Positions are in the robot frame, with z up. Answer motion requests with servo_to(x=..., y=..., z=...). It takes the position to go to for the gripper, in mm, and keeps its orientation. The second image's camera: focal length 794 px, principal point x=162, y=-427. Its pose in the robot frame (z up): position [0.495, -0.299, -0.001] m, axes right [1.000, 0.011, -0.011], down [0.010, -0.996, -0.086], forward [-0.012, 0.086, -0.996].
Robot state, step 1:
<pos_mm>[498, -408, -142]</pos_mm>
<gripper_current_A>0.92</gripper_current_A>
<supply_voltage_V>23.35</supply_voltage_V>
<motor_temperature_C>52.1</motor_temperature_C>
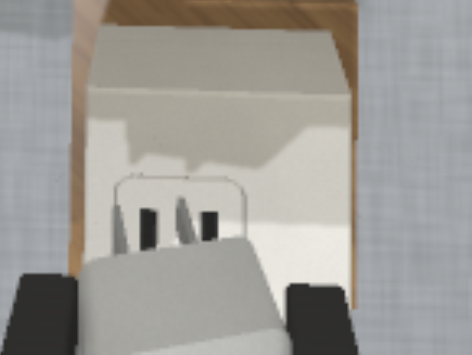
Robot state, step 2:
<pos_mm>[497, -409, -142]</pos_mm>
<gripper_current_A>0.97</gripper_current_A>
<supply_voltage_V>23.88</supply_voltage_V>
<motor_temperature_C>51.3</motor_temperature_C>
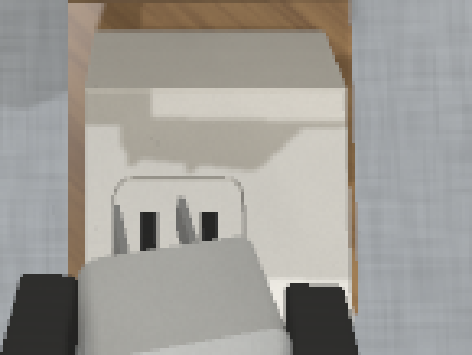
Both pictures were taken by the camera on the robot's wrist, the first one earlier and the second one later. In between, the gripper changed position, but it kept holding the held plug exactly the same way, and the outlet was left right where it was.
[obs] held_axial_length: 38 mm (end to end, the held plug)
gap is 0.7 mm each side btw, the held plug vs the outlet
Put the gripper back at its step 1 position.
servo_to(x=498, y=-408, z=-142)
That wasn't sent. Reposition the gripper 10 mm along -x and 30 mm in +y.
servo_to(x=487, y=-379, z=-142)
